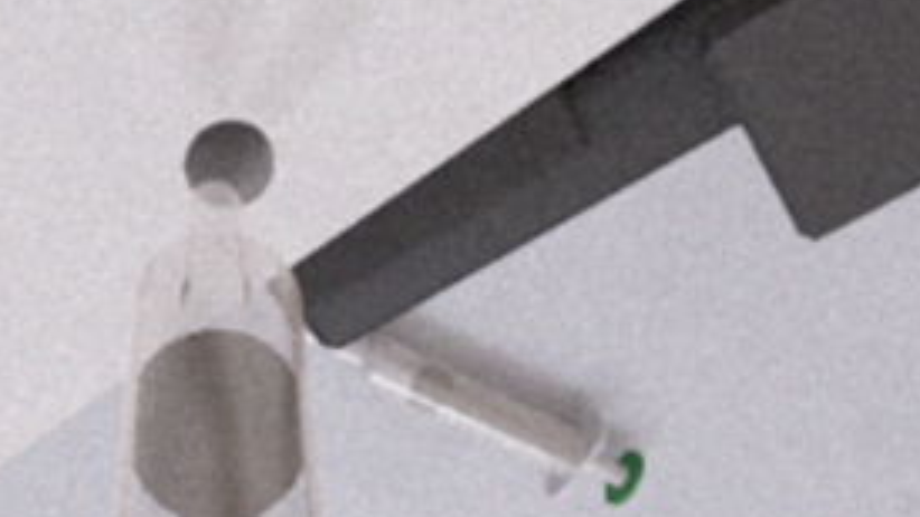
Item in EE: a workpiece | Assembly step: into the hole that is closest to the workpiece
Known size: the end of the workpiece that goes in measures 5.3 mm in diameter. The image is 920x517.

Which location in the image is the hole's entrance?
[229, 164]

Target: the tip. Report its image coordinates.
[214, 205]

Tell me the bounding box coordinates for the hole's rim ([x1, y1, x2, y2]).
[183, 118, 275, 209]

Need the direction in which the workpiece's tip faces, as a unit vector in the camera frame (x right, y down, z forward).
[0.00, -0.59, 0.81]

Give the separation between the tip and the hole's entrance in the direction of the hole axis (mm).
7 mm

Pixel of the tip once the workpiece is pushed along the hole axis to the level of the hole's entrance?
[207, 176]

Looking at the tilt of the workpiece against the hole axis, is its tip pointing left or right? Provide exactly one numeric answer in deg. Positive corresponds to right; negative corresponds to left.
+5

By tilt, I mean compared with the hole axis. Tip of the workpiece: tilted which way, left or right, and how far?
5° to the right

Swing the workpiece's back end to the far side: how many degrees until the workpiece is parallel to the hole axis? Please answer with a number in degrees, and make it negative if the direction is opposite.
0

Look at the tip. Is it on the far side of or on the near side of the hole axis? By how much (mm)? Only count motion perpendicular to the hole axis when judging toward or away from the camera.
0 mm

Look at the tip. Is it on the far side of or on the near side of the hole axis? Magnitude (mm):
0 mm

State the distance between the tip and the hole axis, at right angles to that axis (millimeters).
2 mm
